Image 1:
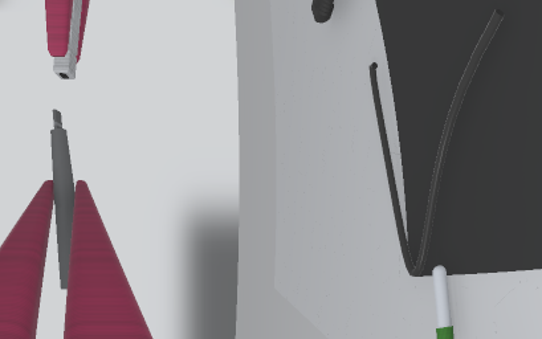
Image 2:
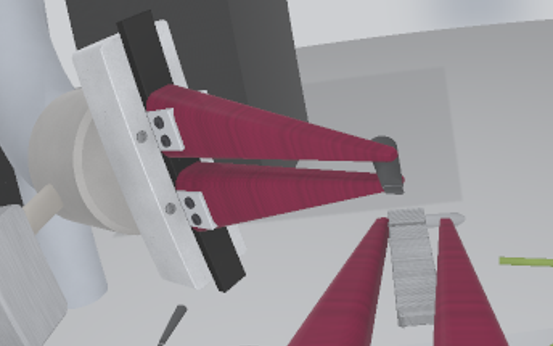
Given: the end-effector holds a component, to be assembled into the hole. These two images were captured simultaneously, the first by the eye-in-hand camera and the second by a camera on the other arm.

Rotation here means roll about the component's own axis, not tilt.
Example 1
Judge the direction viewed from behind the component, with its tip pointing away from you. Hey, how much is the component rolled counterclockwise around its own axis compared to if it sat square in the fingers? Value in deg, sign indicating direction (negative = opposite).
17.1
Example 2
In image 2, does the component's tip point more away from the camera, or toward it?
Toward
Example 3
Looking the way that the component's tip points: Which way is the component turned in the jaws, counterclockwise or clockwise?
Counterclockwise
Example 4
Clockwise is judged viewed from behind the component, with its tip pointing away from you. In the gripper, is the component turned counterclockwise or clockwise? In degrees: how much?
17.1° counterclockwise
